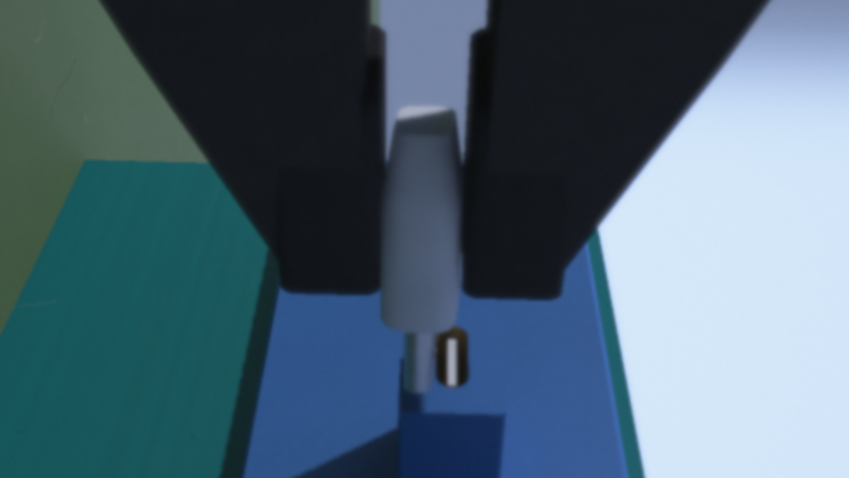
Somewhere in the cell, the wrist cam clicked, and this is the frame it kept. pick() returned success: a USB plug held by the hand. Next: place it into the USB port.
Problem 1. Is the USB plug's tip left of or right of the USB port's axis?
left

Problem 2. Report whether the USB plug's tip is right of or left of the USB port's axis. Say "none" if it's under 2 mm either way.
left

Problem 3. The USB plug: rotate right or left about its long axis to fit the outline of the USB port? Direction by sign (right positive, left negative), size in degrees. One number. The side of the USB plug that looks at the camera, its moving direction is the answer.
+4

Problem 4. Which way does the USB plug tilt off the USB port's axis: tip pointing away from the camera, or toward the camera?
toward

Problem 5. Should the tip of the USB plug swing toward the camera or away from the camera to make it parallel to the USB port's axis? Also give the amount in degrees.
away, 13°

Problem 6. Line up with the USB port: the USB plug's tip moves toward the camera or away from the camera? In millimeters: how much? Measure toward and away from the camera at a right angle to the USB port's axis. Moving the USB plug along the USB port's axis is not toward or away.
away, 4 mm

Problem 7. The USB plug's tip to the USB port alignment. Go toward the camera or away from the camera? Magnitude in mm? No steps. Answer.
away, 4 mm
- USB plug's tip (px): (420,373)
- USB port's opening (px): (452,355)
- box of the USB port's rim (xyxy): [435, 326, 469, 387]
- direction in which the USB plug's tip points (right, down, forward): [-0.02, 0.91, 0.40]
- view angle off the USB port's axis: 49°
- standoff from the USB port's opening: 1 mm
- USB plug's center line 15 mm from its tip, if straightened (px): (423,242)
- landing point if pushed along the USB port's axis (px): (419,381)
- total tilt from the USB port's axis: 13°
